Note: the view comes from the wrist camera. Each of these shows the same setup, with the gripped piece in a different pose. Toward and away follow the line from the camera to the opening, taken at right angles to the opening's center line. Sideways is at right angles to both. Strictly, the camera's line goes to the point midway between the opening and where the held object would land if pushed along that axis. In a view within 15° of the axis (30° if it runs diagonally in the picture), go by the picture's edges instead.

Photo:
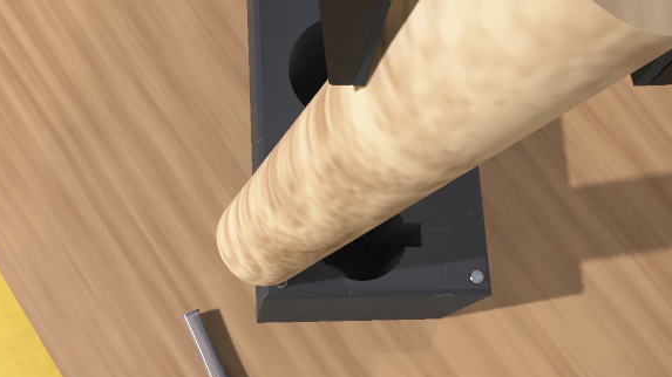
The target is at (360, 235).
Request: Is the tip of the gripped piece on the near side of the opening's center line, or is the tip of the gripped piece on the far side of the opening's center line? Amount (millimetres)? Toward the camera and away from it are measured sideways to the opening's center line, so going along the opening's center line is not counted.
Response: near side, 16 mm
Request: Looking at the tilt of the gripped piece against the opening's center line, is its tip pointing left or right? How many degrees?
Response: left, 14°
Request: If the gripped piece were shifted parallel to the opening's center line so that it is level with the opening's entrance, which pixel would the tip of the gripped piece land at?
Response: (261, 245)

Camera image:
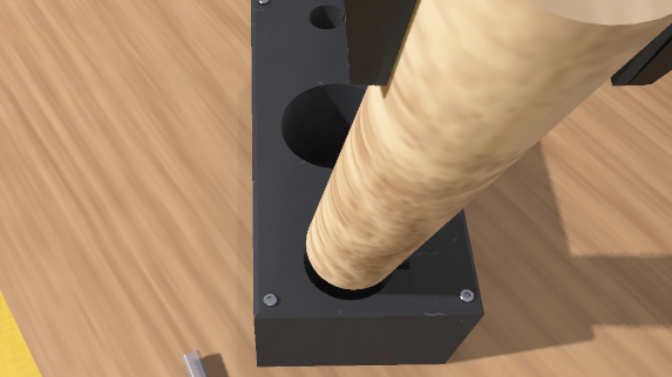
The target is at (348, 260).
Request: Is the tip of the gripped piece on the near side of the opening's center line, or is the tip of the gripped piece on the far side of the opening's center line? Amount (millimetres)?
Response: 0 mm
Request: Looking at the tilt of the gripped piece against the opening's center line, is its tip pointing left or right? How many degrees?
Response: left, 8°
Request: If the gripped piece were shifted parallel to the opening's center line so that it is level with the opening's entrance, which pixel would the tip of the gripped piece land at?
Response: (348, 260)

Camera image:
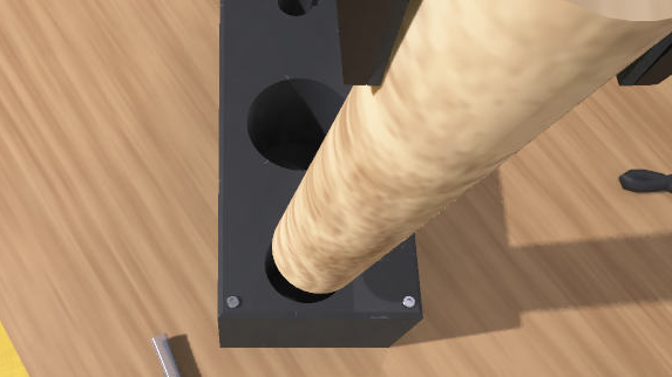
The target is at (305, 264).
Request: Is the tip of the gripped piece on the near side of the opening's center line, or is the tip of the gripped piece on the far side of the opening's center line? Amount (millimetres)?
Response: near side, 4 mm
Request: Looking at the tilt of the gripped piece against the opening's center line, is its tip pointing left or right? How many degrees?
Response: left, 8°
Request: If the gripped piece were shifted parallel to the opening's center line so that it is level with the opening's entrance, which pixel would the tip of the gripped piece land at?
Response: (307, 276)
